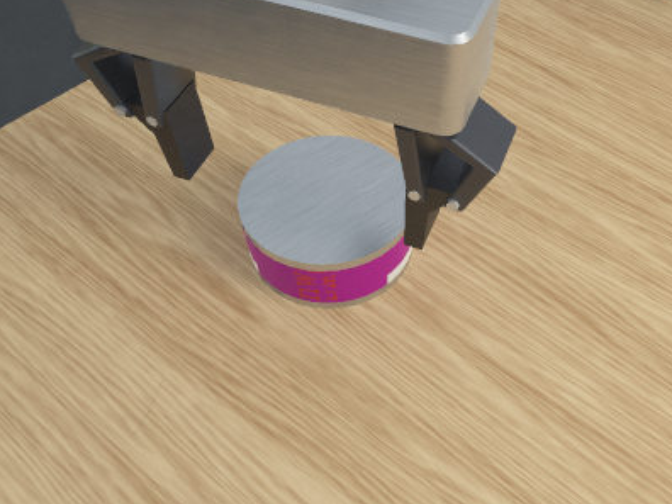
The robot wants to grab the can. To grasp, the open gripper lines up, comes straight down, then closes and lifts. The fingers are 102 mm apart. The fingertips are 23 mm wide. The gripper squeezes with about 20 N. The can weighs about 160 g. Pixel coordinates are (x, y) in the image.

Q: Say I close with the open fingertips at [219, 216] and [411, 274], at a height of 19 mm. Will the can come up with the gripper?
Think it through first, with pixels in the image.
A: Way in: clear.
The fingers overlap it by 16 mm from their tips.
Width at the pads: 82 mm
Once gripped, the pads press on it about 15° from head-on.
Weight: about 160 g
Center of mass: [329, 219], 19 mm horizontally from the middle of where it's gripped
The pads can hold that.
Answer: Yes.
